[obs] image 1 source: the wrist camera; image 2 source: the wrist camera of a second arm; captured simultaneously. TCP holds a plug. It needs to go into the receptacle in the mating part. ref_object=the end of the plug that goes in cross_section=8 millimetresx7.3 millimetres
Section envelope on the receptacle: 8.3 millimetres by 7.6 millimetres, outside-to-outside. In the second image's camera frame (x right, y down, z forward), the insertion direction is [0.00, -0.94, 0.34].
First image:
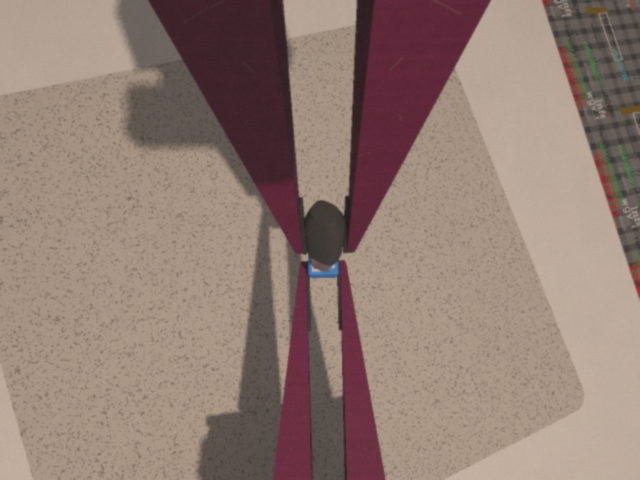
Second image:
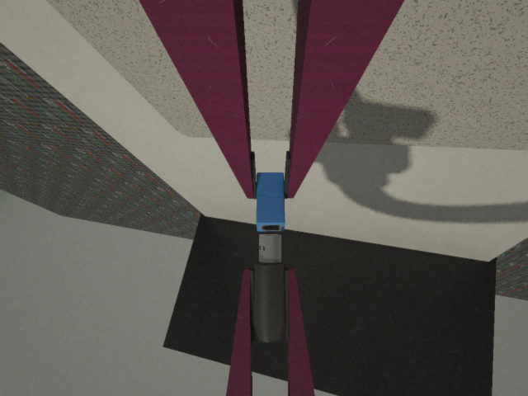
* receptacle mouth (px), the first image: [323, 258]
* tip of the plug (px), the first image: [324, 262]
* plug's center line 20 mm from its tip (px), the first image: [324, 242]
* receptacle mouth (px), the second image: [270, 227]
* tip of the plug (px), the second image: [269, 234]
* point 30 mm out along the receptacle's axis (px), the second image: [271, 297]
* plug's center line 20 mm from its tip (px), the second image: [269, 281]
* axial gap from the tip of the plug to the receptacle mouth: 3.6 mm
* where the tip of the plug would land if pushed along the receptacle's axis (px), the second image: [269, 226]
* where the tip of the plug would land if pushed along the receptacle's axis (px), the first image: [324, 263]
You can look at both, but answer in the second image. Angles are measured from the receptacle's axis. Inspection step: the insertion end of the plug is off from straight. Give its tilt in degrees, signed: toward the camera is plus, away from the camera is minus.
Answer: 16.4°
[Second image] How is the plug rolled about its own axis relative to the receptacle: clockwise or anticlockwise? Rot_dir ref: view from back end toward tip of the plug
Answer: clockwise
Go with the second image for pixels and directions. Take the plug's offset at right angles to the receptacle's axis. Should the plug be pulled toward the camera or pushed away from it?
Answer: pushed
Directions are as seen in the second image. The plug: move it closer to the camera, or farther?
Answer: Farther
